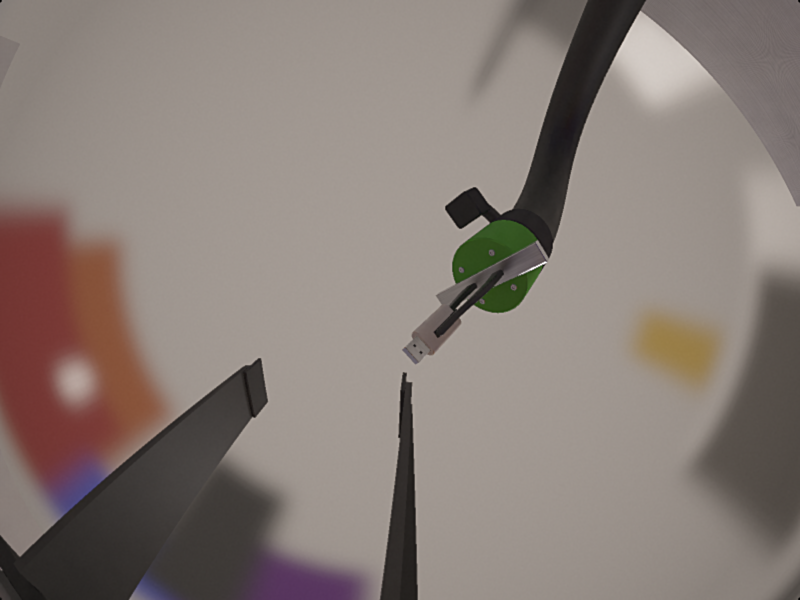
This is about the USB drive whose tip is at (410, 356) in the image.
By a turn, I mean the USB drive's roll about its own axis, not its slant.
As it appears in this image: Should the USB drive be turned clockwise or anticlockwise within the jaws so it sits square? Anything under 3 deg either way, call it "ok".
Clockwise
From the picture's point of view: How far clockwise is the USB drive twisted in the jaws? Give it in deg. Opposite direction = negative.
-11
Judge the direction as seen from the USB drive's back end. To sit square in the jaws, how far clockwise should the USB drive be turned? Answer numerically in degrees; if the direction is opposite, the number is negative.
-11
